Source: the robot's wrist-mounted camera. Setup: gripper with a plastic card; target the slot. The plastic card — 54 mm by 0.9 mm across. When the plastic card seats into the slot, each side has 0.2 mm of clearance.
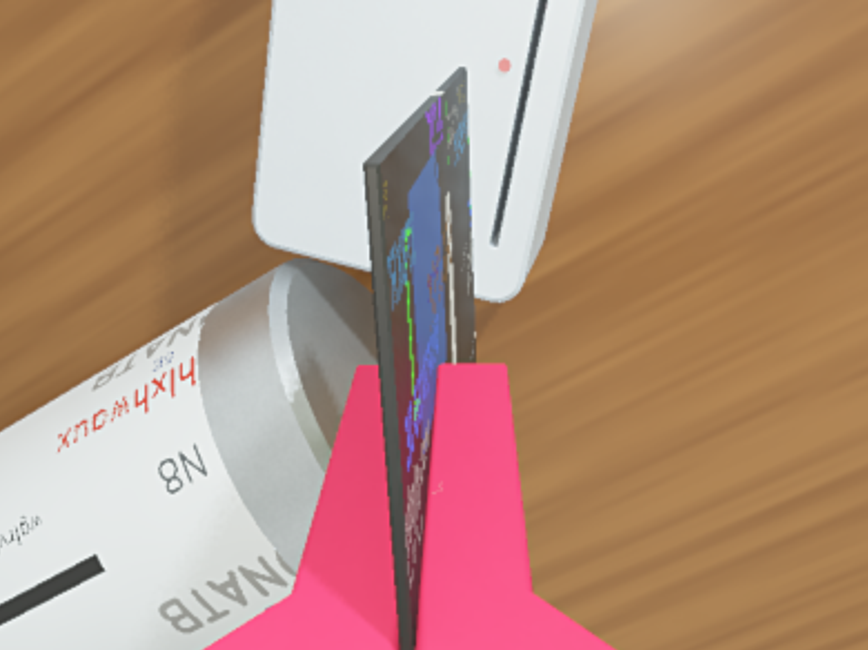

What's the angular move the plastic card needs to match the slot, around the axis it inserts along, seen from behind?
13.1 degrees clockwise

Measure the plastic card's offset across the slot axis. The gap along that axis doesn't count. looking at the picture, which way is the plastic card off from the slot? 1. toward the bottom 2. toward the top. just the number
1

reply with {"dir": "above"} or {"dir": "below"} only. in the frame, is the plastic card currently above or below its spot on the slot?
{"dir": "below"}

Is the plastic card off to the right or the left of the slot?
It's off to the left.

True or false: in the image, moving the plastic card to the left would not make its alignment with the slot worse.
False

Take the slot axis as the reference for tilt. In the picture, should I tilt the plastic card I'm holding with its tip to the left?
No
